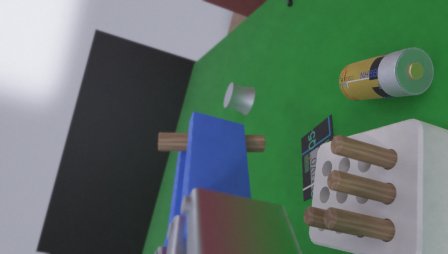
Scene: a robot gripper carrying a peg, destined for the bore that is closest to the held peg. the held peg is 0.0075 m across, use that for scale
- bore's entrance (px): (344, 165)
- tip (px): (263, 143)
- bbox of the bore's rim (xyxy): [338, 157, 350, 174]
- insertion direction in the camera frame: [0.94, 0.26, 0.23]
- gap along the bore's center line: 44.0 mm
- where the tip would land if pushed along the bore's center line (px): (349, 166)
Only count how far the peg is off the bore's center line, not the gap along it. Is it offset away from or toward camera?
Toward
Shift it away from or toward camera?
Away
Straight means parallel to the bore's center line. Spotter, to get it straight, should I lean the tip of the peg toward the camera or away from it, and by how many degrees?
Away from the camera, 4.0°
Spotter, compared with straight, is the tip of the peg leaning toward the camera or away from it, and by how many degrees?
Toward the camera, 4.0°
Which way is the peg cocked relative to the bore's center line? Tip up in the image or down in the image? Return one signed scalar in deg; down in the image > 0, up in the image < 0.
-13.3
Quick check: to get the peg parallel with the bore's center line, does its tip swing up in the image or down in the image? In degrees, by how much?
13.3° down
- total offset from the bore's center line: 3.8 mm
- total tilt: 13.9°
